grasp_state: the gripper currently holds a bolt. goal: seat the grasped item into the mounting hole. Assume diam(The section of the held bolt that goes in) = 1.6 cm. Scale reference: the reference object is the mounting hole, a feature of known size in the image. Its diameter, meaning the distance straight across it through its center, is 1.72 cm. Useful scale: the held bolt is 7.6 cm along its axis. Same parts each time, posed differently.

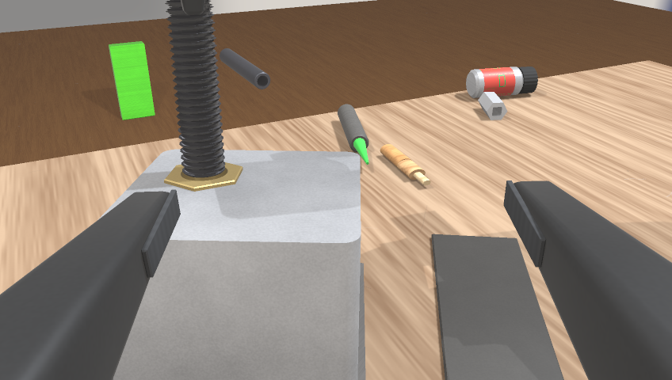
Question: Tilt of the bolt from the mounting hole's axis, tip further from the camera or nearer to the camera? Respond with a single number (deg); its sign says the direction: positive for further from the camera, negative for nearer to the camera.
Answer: 0.0
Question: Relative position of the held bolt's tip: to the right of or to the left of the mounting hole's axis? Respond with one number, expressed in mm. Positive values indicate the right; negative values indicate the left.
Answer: 0.0
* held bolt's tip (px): (204, 170)
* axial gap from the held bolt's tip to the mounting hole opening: 0.7 mm

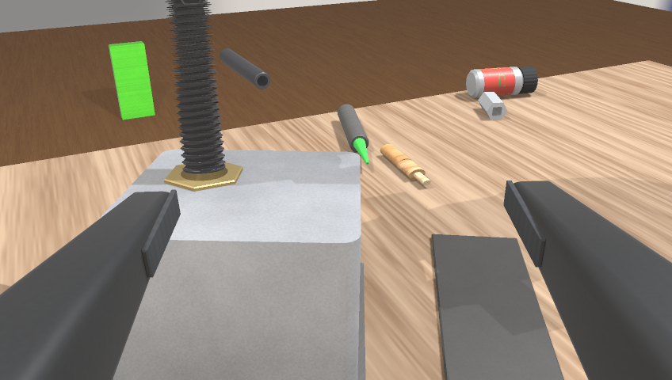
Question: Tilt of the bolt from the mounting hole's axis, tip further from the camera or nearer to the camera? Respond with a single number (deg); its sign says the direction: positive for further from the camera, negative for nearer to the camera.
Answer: -8.3
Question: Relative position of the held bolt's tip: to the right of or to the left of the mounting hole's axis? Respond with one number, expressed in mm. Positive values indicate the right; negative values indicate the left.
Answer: 0.2
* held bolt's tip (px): (204, 169)
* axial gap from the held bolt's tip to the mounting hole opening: 1.2 mm

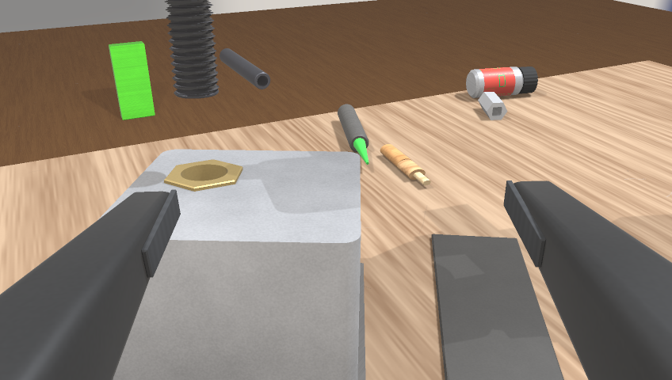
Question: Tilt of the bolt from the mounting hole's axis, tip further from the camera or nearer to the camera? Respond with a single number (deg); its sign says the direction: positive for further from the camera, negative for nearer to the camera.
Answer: 0.0
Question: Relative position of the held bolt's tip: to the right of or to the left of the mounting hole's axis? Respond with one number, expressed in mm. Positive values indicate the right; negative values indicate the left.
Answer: -0.2
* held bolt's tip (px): (196, 93)
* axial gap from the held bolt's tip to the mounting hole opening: 29.2 mm

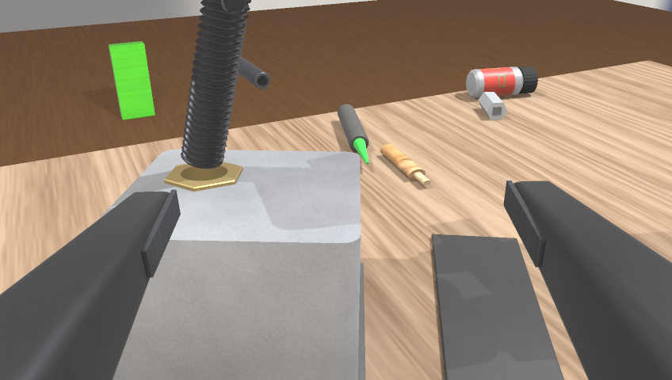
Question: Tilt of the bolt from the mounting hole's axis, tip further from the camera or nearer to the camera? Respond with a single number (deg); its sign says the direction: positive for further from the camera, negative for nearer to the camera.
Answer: 10.3
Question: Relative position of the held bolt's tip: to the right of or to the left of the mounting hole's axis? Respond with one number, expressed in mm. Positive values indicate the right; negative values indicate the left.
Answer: -0.3
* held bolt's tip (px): (202, 158)
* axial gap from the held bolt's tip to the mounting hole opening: 4.4 mm

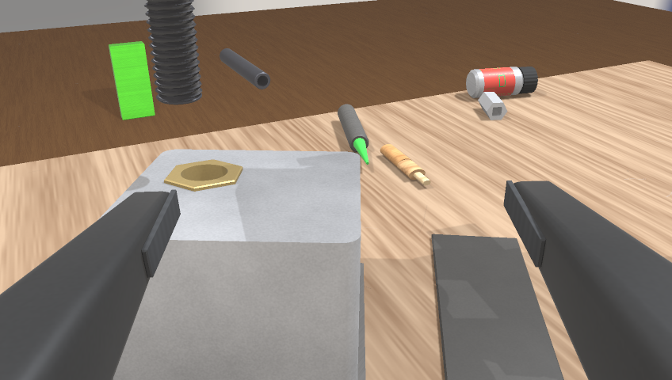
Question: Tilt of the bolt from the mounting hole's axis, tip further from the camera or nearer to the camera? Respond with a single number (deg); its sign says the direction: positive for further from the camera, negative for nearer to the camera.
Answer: 5.4
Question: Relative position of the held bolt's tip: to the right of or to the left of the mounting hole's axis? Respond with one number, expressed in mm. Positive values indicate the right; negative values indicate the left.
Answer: -6.1
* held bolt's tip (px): (179, 97)
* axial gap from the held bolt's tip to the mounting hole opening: 28.7 mm

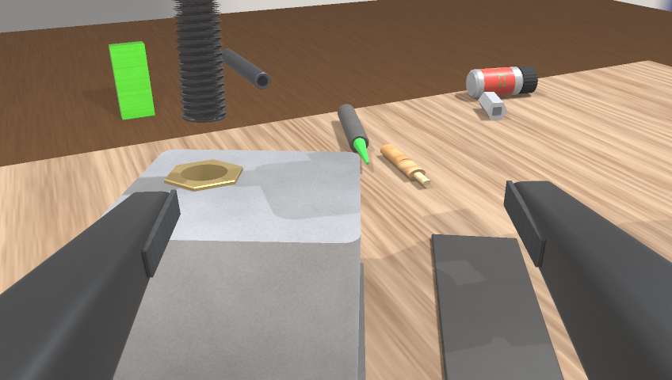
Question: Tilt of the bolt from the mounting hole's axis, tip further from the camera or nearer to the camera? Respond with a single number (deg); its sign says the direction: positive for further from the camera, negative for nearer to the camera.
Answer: -2.6
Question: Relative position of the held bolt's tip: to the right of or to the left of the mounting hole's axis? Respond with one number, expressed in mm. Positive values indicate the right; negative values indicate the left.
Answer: 1.7
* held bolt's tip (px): (204, 117)
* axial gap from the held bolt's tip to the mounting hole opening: 22.1 mm

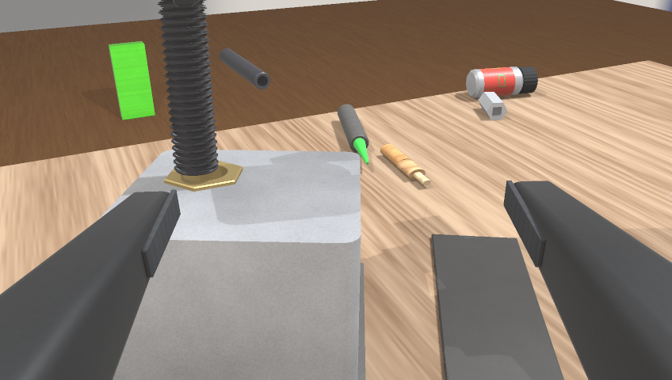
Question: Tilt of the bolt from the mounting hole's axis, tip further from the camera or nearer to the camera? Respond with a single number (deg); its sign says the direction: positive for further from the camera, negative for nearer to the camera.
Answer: -0.1
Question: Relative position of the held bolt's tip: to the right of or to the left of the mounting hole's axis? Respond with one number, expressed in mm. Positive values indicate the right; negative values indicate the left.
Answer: -2.6
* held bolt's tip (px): (196, 168)
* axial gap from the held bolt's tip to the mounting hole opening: 3.3 mm

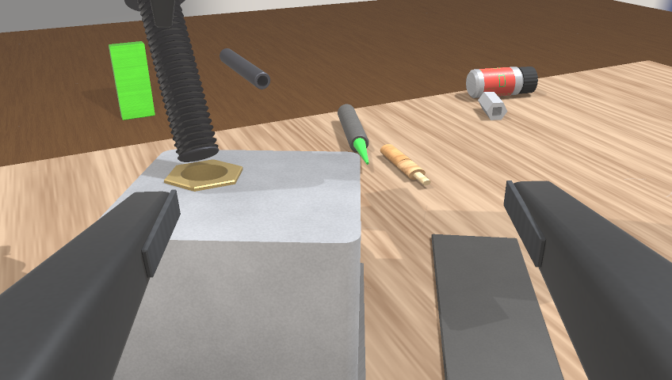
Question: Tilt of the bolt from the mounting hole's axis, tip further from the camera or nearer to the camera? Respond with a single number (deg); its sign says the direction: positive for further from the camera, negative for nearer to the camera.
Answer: -32.6
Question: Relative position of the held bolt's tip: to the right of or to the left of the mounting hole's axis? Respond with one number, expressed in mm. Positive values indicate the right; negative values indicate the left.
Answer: -1.4
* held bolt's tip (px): (199, 155)
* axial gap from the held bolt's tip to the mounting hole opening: 5.1 mm
